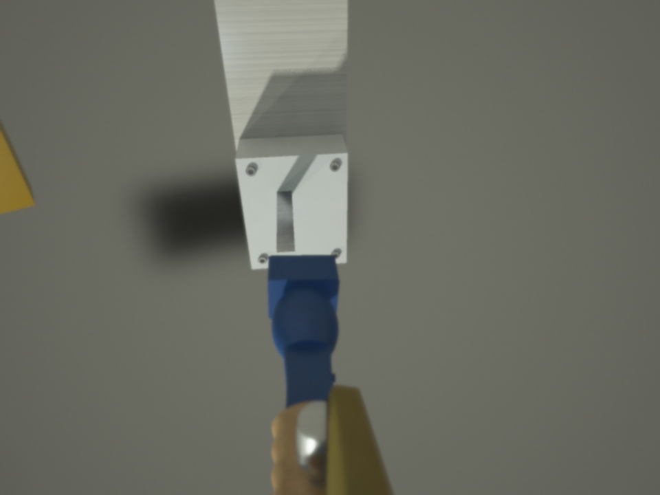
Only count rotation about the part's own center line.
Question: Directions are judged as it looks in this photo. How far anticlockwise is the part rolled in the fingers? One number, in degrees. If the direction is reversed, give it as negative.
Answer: +9.6
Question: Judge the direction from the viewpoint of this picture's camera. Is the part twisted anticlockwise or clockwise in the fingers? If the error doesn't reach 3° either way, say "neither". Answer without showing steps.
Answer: anticlockwise
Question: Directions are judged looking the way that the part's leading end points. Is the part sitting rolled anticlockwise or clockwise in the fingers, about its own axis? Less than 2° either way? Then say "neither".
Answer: anticlockwise
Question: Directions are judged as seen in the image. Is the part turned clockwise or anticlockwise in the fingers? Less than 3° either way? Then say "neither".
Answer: anticlockwise
